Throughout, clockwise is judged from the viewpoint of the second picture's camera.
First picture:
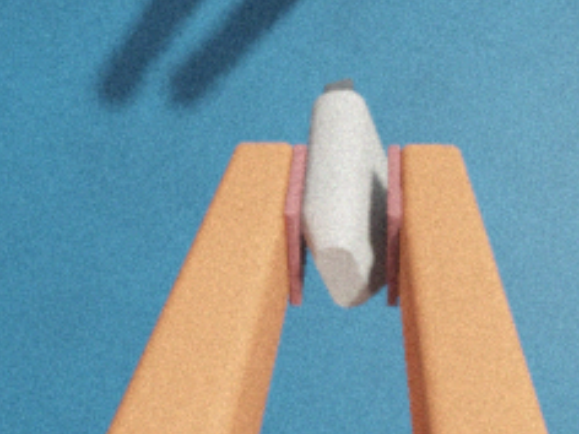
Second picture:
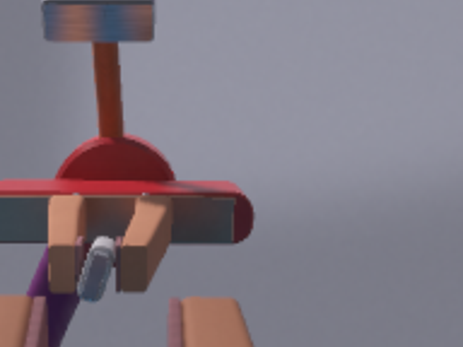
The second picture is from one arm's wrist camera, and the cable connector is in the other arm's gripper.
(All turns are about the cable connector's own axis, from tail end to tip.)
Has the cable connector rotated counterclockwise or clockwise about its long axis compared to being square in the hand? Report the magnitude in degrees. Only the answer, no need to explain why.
clockwise, 18.0 degrees
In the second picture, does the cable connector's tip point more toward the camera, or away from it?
toward
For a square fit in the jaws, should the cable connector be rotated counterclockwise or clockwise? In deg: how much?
counterclockwise, 18.0 degrees
